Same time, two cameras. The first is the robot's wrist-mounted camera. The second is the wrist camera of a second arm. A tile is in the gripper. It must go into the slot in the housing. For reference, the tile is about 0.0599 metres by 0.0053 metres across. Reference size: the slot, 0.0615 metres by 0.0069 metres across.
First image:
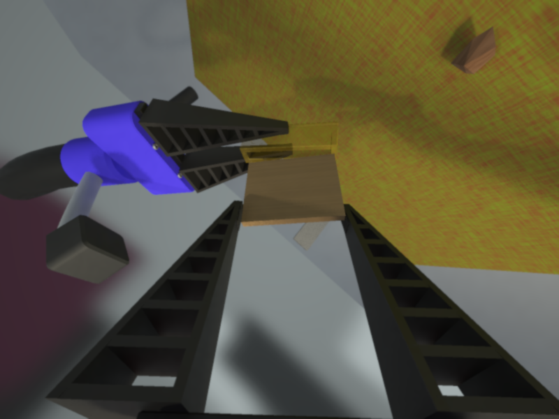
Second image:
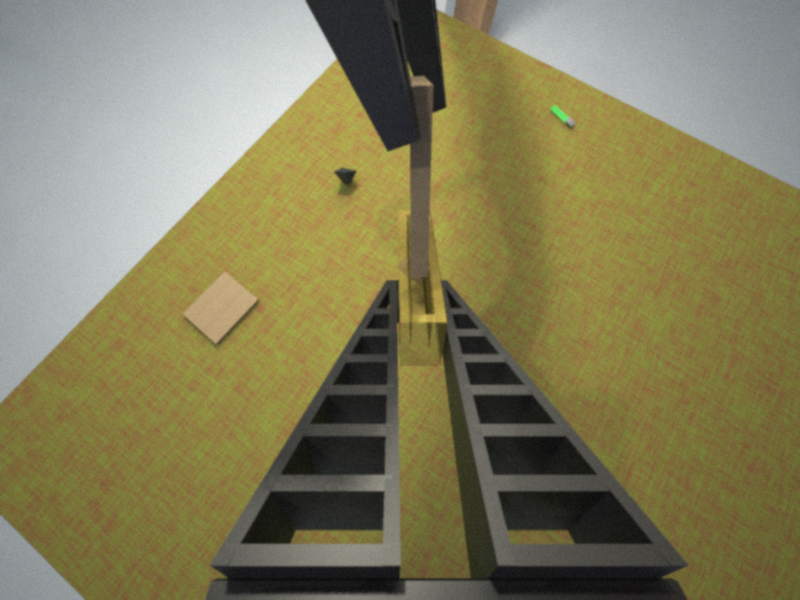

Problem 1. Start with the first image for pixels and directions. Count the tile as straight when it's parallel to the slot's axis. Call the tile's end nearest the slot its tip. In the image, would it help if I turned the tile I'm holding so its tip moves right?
Yes
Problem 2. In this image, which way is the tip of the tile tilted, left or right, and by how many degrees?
Left, 8 degrees
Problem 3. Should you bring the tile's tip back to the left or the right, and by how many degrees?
The right, 8°
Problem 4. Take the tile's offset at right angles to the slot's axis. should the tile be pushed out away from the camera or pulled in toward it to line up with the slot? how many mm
pushed out away from the camera, 1.4 mm
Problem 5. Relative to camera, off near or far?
Near
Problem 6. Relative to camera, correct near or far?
Far
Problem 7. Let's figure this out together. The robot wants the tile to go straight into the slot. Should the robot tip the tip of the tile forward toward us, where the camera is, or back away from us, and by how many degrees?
Forward toward us, 5 degrees.
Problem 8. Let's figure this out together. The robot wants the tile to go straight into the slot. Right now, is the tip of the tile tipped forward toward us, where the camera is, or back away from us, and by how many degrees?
Back away from us, 5 degrees.
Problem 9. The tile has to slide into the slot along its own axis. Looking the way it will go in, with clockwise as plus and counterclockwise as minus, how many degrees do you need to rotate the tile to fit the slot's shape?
-2°
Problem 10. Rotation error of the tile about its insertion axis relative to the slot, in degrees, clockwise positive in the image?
+2
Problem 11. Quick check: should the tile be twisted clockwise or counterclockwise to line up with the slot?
counterclockwise
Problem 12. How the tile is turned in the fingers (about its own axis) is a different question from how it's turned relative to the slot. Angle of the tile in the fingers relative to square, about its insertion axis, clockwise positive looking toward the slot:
-10°
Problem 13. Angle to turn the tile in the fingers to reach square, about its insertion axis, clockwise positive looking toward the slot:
+10°
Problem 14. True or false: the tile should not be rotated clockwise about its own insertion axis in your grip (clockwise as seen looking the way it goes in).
False
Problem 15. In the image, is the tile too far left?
No
